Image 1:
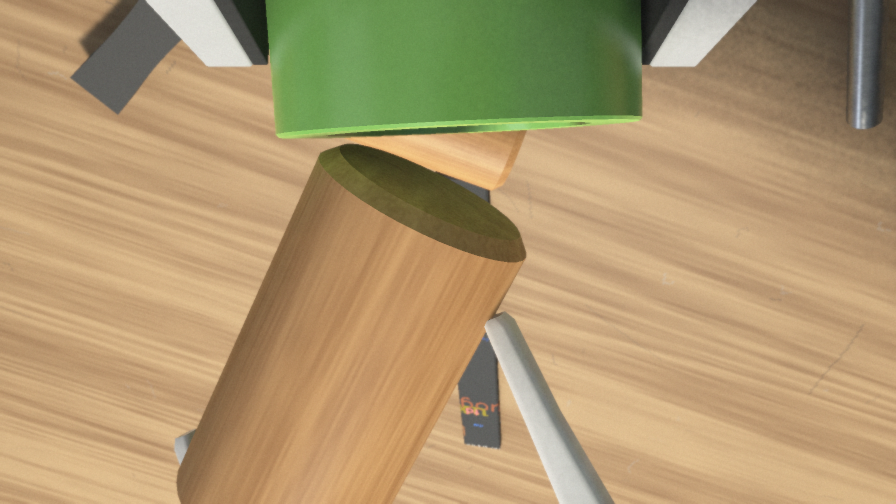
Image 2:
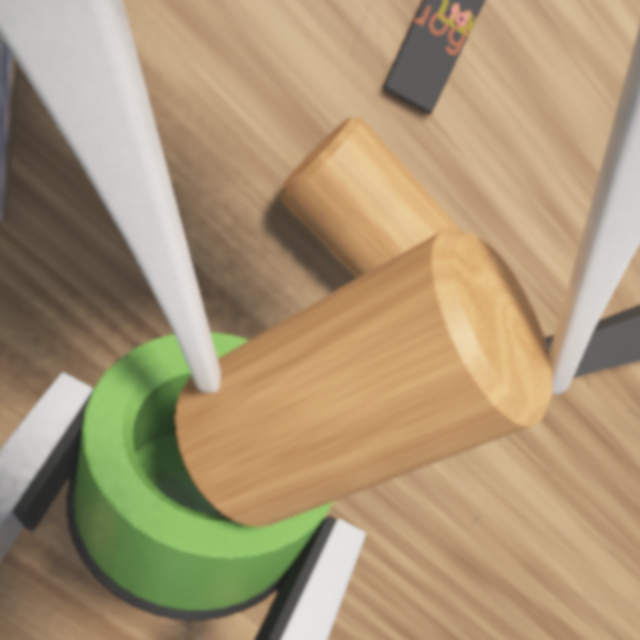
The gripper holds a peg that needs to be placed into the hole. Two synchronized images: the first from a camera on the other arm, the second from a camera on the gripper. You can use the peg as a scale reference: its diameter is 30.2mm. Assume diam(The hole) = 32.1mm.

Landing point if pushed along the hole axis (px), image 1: (428, 130)
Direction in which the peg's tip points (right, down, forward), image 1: [0.44, -0.86, -0.26]

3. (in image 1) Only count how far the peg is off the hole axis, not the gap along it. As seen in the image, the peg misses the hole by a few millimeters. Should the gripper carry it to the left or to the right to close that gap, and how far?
To the right, 4.0 mm

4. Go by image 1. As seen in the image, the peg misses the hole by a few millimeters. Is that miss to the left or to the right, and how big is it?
To the left, 4.0 mm
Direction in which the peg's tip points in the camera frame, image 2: [-0.78, 0.35, 0.52]
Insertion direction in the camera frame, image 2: [-0.35, 0.55, 0.76]
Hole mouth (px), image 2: (222, 434)

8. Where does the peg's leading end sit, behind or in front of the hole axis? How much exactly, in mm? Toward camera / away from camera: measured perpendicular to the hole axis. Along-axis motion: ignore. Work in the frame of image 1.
6.0 mm in front

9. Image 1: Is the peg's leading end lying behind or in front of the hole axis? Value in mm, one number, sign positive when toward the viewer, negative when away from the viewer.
6.0
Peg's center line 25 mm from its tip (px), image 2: (345, 395)
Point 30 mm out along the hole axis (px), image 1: (468, 343)
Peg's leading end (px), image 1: (431, 190)

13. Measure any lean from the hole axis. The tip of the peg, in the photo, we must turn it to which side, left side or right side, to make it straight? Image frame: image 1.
left

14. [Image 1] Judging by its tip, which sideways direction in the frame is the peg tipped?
Right
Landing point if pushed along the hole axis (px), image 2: (228, 467)
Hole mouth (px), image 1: (458, 129)
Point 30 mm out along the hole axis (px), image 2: (261, 336)
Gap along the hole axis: 7.7 mm
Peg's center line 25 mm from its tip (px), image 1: (353, 347)
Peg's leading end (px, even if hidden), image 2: (237, 446)

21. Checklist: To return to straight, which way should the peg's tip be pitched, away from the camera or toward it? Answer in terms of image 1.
The tip should be pitched 10° away from the camera.

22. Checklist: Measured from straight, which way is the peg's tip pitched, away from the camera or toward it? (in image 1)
The tip is pitched 10° toward the camera.
